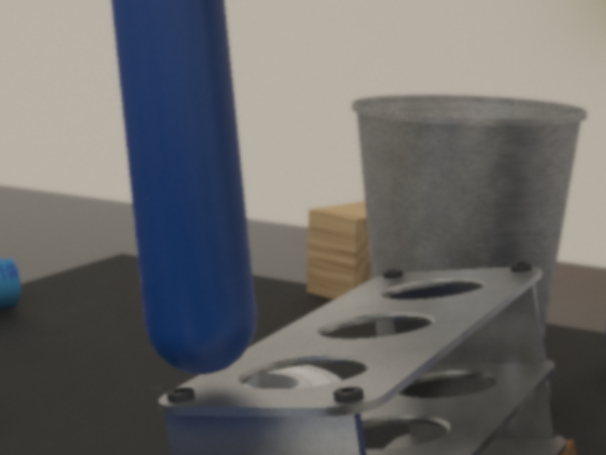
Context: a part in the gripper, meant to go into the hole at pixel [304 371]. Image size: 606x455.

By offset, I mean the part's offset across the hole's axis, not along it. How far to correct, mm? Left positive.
-19.2 mm
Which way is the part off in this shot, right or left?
It's off to the left.
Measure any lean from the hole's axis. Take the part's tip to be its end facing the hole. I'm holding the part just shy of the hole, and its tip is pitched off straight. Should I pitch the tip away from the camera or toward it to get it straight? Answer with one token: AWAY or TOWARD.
TOWARD
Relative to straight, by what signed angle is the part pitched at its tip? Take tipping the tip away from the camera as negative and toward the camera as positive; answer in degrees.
-2°
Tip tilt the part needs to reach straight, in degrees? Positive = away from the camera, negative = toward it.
-2°
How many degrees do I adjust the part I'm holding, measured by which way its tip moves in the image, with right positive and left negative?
2°
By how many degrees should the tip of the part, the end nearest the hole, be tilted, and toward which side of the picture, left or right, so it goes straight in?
2° to the right
